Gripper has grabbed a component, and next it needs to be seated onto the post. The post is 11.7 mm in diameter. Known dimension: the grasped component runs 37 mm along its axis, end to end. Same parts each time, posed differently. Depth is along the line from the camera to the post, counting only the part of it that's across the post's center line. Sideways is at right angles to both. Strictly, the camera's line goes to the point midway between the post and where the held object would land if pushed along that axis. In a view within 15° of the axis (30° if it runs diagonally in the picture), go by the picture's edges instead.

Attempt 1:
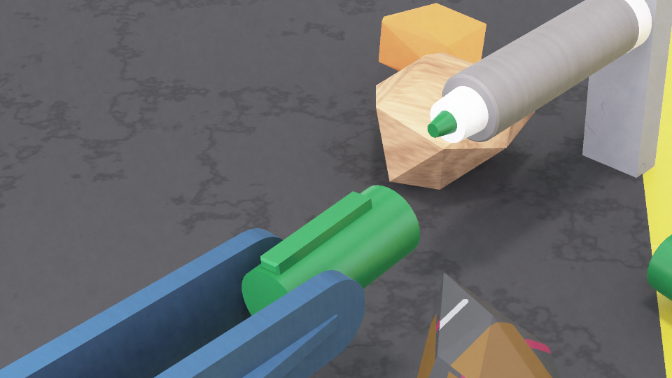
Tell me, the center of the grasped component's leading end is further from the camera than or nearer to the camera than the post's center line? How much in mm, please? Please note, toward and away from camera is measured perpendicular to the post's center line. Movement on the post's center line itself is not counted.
2 mm nearer
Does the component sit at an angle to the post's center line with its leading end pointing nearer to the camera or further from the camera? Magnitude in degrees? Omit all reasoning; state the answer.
1.1° further
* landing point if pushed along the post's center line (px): (465, 170)
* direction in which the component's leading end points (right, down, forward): [0.66, -0.46, 0.59]
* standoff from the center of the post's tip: 25 mm

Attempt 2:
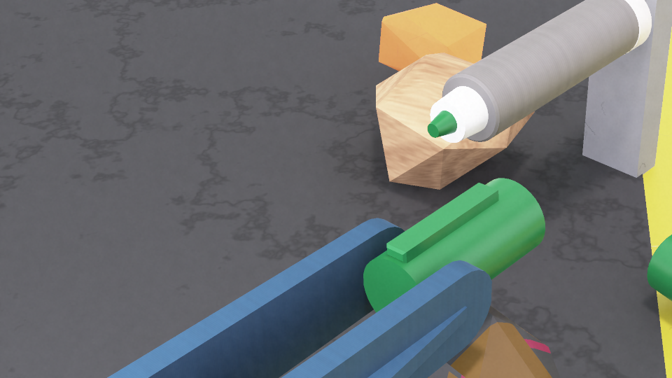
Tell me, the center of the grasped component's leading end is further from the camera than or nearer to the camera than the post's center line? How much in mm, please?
21 mm nearer
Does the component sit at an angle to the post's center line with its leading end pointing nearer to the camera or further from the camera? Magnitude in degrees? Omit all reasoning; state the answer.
0.0°
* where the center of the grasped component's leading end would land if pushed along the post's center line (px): (547, 190)
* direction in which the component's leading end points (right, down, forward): [0.70, -0.42, 0.58]
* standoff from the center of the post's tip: 12 mm

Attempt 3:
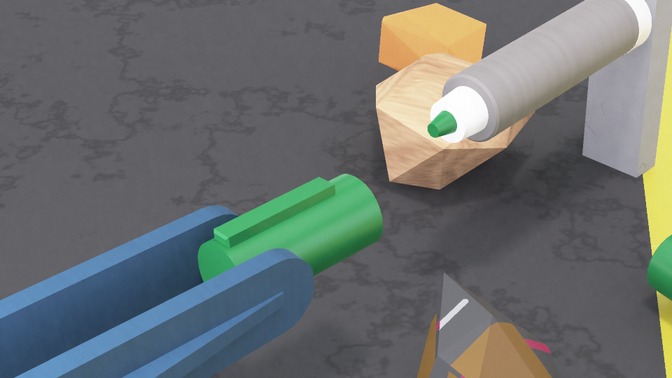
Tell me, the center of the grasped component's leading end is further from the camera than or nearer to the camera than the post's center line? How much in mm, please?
4 mm further
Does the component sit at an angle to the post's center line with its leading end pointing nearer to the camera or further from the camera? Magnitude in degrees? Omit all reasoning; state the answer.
3.1° nearer
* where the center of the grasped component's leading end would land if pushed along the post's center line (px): (437, 158)
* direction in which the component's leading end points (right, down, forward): [0.76, -0.38, 0.53]
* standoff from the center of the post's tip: 27 mm

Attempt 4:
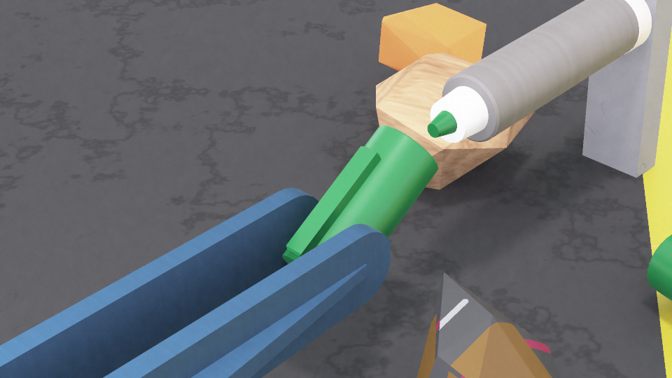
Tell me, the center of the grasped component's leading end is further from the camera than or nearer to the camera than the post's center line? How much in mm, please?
2 mm further
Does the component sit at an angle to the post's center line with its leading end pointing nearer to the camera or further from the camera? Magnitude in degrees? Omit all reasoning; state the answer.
23.5° nearer
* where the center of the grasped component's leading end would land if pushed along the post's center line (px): (428, 135)
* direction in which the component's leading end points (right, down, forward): [0.59, -0.78, 0.19]
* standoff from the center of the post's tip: 7 mm

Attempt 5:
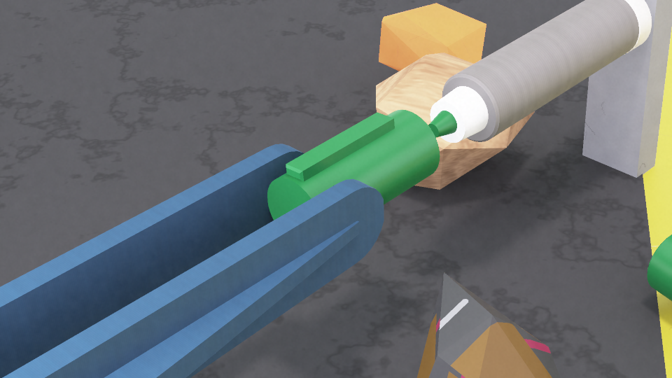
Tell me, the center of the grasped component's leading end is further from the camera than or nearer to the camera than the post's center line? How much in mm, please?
0 mm
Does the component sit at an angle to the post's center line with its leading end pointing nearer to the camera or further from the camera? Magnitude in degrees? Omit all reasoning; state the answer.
0.0°
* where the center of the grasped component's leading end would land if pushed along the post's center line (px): (432, 130)
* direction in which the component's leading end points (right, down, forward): [0.70, -0.42, 0.58]
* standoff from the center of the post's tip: 7 mm

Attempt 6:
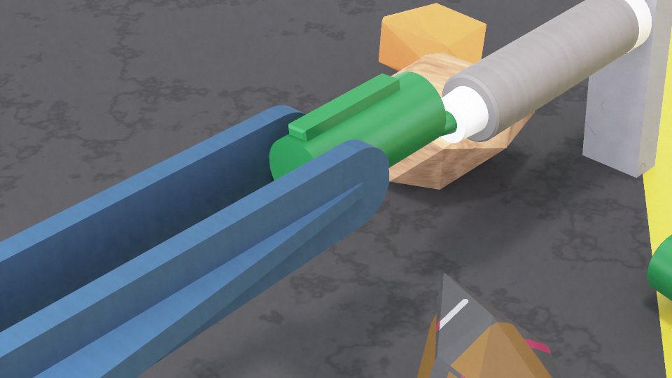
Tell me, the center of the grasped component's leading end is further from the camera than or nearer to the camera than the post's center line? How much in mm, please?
9 mm nearer
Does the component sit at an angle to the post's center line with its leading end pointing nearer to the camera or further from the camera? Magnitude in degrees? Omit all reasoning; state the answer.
0.0°
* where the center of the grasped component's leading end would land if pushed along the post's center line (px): (439, 93)
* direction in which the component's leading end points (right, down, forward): [0.70, -0.42, 0.58]
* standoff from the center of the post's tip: 7 mm

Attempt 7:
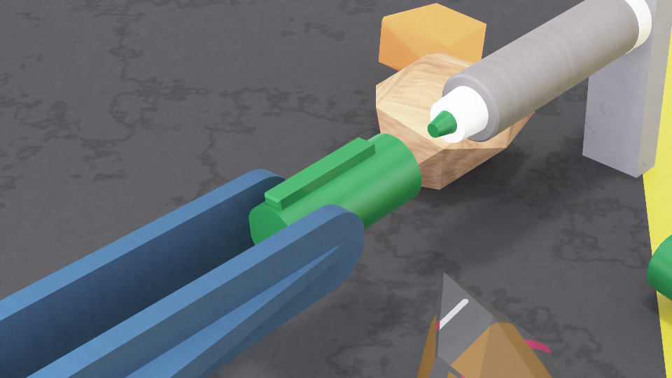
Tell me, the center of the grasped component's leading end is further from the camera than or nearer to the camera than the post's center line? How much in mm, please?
5 mm further
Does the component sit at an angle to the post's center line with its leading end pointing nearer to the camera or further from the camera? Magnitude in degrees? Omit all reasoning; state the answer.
2.6° nearer
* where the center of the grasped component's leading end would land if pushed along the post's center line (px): (426, 147)
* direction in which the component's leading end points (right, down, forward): [0.72, -0.44, 0.54]
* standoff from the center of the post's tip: 11 mm

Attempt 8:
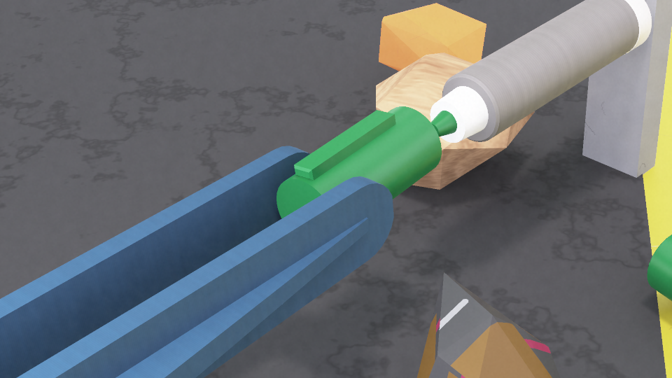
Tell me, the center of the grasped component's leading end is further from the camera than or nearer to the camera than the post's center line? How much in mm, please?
2 mm further
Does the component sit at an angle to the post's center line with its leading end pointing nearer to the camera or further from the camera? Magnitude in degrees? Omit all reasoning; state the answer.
3.0° further
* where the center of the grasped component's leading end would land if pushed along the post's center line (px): (426, 130)
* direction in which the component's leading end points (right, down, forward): [0.64, -0.45, 0.62]
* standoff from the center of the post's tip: 5 mm
